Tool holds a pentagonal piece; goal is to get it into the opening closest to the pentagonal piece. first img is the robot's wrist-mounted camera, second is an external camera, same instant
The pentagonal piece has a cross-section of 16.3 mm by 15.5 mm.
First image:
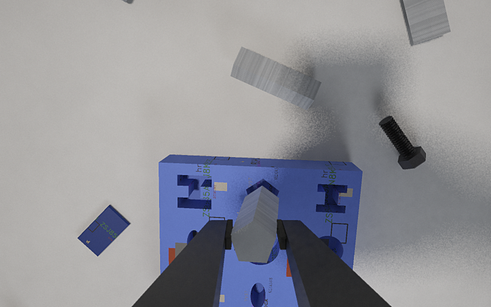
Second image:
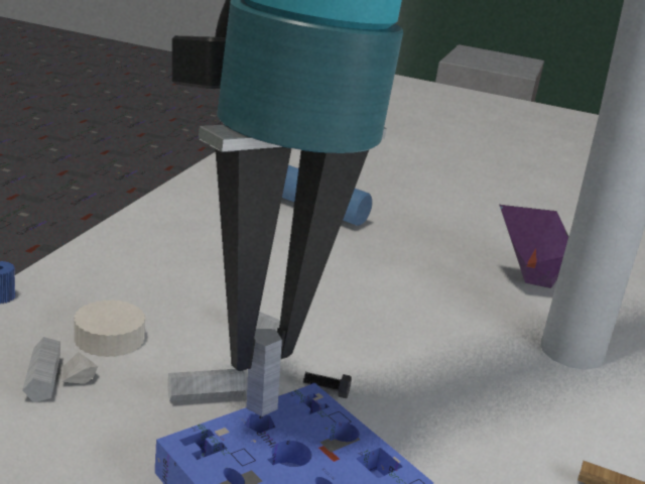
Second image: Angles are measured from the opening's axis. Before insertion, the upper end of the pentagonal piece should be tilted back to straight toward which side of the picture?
Right

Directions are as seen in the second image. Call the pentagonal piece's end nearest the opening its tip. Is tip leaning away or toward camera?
away

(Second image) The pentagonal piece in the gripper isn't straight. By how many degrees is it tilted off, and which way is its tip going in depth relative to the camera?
3°, tip away from the camera

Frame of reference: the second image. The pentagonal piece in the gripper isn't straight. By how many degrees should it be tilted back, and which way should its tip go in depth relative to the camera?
3°, tip toward the camera
